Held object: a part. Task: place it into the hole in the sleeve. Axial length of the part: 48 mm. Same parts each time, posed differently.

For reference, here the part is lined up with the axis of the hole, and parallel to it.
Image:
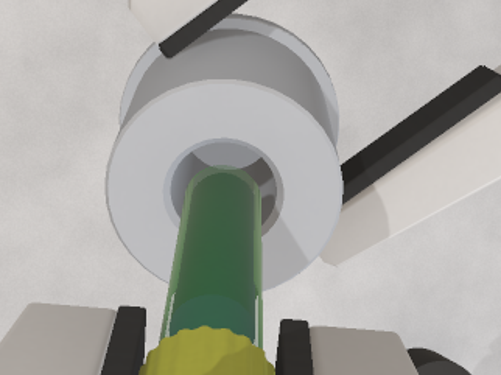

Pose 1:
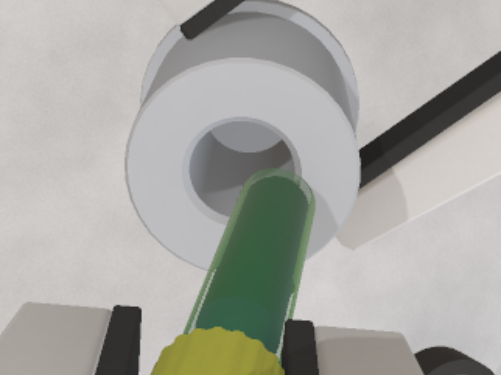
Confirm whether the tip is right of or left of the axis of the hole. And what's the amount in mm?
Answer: 4 mm right
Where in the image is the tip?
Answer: (278, 200)
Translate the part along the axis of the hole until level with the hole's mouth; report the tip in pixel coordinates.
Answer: (278, 191)

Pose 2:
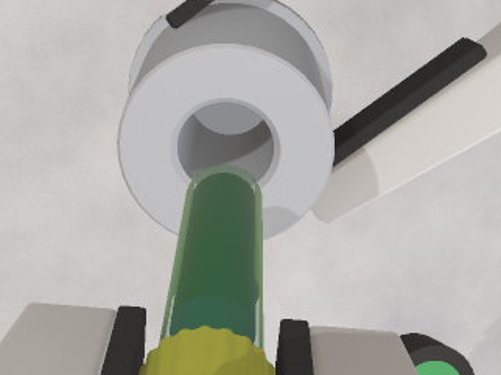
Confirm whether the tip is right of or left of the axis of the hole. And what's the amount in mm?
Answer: 0 mm
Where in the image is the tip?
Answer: (224, 196)
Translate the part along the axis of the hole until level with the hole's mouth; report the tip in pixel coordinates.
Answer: (227, 158)
